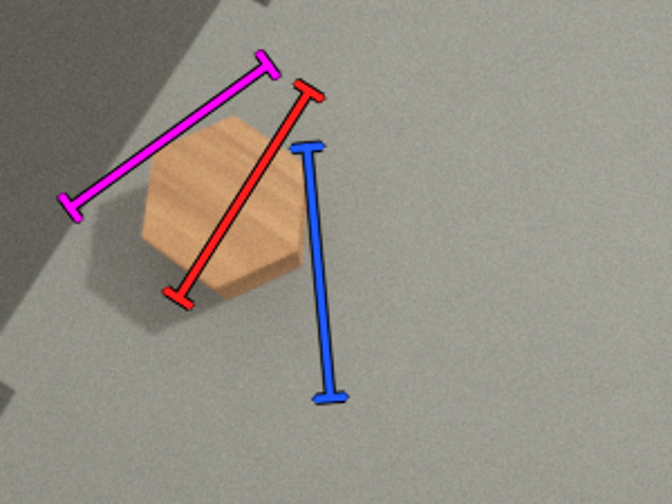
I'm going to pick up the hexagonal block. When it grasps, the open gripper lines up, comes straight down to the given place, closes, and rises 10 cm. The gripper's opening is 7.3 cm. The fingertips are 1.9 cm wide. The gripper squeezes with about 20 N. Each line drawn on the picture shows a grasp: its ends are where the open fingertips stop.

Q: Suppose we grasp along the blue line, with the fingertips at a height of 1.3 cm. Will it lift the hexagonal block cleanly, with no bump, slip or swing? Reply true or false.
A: false
